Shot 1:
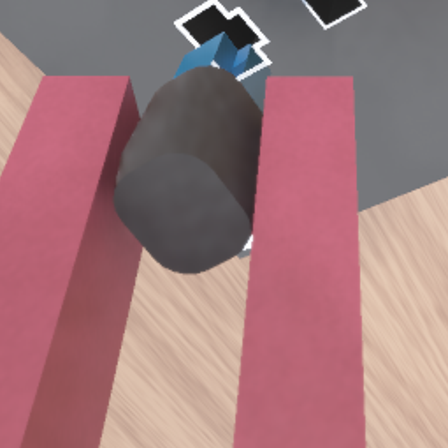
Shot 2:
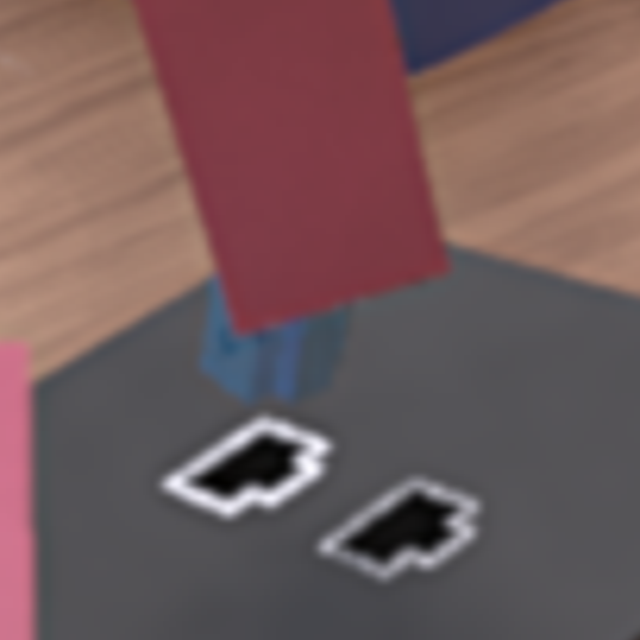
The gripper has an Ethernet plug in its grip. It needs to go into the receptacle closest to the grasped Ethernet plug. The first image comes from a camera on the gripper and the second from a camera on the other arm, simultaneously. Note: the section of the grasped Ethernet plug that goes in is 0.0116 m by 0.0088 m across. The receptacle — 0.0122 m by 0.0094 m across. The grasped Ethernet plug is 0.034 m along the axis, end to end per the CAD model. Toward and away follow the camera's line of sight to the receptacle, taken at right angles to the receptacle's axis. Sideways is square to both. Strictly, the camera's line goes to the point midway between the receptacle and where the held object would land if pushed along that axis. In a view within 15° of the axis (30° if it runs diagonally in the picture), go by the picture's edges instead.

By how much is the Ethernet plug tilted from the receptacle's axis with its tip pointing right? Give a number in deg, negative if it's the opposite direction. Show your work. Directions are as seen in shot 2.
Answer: Tip at (270, 367)
10 mm back along its center line: (284, 278)
If it were straight, that would be at (255, 271)
The difference has a component of 27.4 px right
At about 11.15 px/mm, that's 27.4 / 11.15 = 2.5 mm
Its rear end leans asin(2.5 / 10) = 14° that way, so its tip points left
=> -14
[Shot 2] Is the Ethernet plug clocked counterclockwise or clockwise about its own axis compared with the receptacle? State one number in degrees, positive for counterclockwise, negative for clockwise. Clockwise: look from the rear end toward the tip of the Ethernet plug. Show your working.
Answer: Across its tip, its midline runs from (239, 343) to (303, 392)
Matched to the receptacle, that would run from (236, 345) to (305, 391)
So it's rolled about 4° clockwise
=> -4
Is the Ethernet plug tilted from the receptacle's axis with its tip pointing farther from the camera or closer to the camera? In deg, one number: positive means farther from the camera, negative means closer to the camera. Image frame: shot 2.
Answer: 8
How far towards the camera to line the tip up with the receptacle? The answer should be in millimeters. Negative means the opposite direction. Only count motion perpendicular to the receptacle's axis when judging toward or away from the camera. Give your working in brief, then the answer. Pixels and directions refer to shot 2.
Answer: Shot 2: tip at (270, 367), receptacle at (247, 465)
Shot 1: tip at (228, 76), receptacle at (223, 42)
Let g be the gap along the axis, d the offset away from shot 2's camera, and s the offset to the right in shot 2
s ≈ 3.7 mm
In shot 2 it looks 8.5 mm out along the axis: 0.85 g + 0.52 d - 0.01 s = 8.5
In shot 1 it looks 2.8 mm across the axis (right is positive): -0.92 d - 0.38 s = 2.8
Solving: g = 12.8 mm, d = -4.6 mm
=> -4.6
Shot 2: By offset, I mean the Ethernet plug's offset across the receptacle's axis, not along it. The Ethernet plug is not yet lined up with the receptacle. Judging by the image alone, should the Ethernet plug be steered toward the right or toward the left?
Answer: Toward the left
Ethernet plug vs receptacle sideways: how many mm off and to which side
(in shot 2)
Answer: 3.7 mm, right
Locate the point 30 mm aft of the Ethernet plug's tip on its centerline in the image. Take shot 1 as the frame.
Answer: (191, 190)
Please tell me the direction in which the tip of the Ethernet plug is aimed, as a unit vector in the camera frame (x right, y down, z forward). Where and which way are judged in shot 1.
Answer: [0.00, -0.39, 0.92]
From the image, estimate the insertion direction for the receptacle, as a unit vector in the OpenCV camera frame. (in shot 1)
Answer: [0.16, -0.59, 0.79]
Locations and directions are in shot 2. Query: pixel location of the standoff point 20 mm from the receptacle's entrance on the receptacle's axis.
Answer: (216, 282)
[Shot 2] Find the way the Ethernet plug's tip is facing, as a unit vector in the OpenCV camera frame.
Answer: [-0.05, 0.80, 0.59]
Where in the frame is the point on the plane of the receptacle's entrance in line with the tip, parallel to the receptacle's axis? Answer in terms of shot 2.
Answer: (289, 484)
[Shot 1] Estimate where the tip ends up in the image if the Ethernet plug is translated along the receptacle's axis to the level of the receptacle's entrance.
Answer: (251, 27)
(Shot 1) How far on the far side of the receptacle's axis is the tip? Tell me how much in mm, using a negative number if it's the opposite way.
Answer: -5.1
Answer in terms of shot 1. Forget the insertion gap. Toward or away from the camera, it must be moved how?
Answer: Away from the camera
